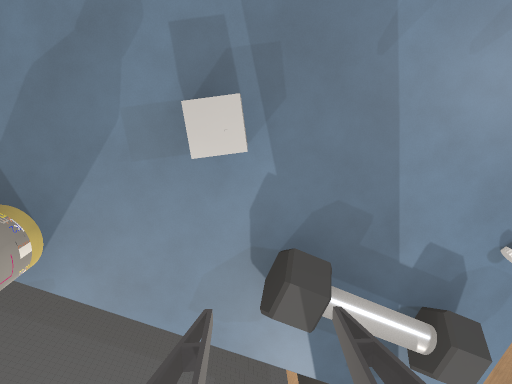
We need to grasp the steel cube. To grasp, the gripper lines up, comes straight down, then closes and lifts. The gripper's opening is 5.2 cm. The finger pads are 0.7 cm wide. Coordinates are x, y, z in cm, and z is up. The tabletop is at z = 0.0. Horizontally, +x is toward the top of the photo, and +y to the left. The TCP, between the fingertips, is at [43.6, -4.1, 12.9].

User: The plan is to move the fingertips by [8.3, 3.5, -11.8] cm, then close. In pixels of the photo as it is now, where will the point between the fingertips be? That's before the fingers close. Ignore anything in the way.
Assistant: [212, 110]

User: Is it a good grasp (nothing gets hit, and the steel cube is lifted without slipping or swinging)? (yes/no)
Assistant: yes

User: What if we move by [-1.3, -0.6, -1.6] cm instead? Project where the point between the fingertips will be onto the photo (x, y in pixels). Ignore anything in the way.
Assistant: [281, 318]

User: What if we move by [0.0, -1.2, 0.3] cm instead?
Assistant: [301, 318]

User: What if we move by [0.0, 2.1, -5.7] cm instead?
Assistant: [230, 256]

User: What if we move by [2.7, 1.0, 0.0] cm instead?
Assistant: [248, 257]
